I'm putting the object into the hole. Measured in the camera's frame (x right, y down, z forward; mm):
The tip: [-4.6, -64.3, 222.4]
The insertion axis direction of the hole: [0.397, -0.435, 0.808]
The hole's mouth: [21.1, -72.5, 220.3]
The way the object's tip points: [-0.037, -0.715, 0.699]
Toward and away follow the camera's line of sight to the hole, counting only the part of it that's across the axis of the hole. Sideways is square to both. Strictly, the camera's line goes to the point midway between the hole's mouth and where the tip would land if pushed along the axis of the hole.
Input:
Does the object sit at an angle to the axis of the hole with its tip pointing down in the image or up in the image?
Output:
Up

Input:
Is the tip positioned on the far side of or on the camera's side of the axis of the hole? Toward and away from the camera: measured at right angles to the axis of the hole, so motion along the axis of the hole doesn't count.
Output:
Far side

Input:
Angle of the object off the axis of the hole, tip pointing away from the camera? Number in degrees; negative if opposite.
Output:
+14
